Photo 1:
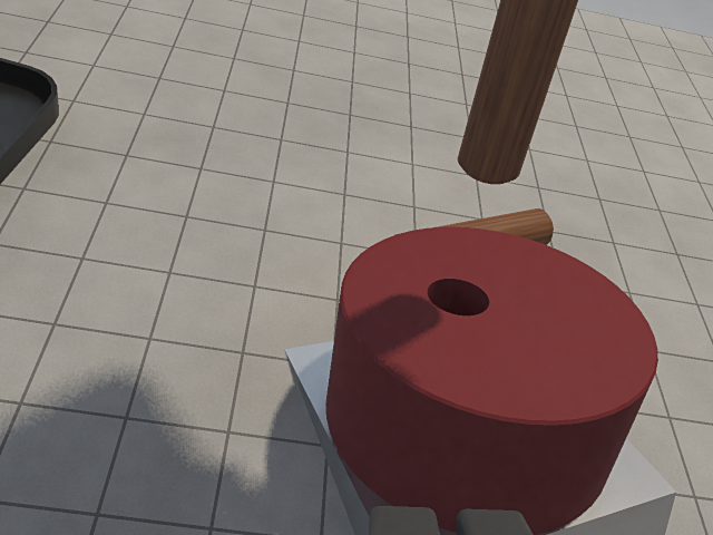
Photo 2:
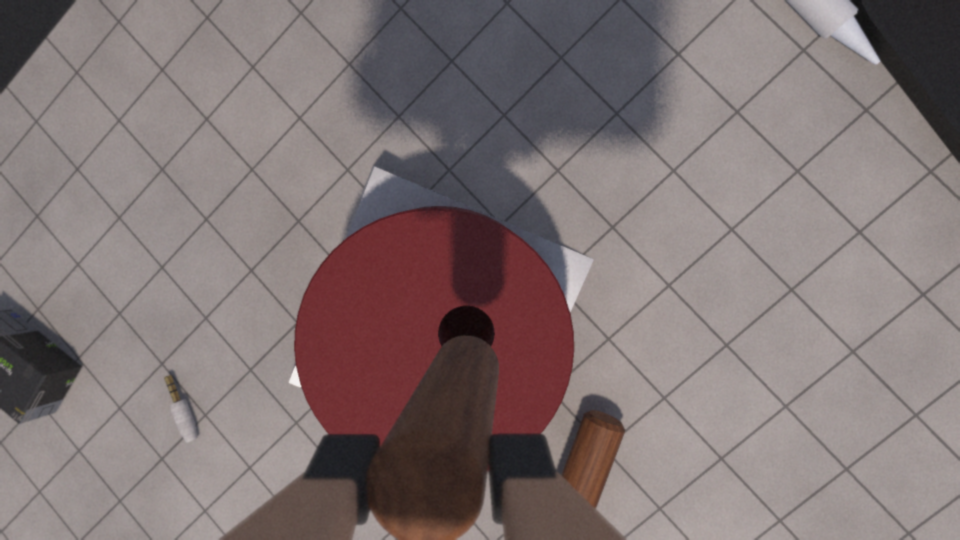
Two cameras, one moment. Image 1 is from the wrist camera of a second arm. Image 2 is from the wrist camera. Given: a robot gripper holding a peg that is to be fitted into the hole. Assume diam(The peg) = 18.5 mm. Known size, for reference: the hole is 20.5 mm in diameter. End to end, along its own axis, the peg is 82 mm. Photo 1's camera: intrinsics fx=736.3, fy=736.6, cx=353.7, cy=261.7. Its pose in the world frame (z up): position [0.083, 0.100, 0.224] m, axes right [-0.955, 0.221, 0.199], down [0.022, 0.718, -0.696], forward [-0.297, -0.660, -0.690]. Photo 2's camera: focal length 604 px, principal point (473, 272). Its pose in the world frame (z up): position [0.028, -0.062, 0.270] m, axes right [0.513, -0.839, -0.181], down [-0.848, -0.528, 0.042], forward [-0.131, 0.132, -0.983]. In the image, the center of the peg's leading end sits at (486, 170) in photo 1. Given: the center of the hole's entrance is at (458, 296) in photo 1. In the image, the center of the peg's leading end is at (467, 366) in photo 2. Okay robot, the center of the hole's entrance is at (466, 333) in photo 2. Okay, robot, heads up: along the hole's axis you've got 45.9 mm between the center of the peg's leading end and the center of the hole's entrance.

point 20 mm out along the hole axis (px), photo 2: (466, 347)
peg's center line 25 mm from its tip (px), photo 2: (458, 390)
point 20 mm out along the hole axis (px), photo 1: (470, 244)
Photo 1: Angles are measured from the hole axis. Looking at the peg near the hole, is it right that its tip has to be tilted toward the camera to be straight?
Yes
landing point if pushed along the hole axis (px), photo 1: (456, 297)
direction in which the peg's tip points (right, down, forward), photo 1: [-0.15, 0.77, 0.62]
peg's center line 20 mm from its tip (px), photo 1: (505, 108)
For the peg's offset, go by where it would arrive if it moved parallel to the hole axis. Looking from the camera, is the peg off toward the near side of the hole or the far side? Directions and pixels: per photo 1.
Near side
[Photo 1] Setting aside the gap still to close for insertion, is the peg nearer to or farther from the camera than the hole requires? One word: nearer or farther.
nearer
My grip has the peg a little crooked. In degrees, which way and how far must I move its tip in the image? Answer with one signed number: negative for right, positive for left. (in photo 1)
-3°
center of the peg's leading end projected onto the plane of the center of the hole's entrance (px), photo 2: (466, 330)
